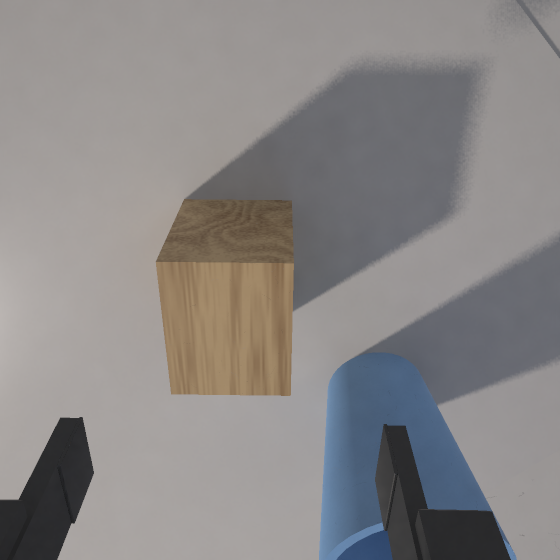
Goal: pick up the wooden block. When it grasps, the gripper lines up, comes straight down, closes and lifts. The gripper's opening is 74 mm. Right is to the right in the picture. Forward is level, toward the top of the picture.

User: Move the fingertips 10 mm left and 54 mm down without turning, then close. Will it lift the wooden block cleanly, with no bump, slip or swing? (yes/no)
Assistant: yes
